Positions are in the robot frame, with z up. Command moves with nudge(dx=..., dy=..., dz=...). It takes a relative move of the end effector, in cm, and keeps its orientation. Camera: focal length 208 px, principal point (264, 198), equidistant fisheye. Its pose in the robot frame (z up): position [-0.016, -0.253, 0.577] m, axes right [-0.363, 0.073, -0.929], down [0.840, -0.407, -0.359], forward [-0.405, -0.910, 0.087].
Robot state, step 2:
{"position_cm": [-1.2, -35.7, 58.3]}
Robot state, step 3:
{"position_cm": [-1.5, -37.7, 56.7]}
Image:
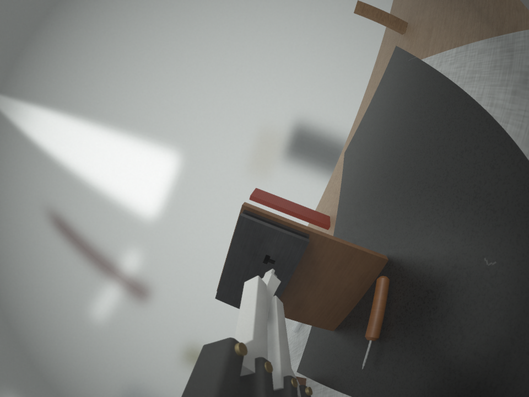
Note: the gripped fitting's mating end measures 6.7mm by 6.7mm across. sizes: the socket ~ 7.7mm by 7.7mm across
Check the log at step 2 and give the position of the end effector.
[-1.2, -35.7, 58.3]

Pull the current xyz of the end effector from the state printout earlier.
[-1.5, -37.7, 56.7]

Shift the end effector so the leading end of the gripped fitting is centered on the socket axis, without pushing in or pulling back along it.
nudge(dx=-0.2, dy=0.2, dz=0.5)
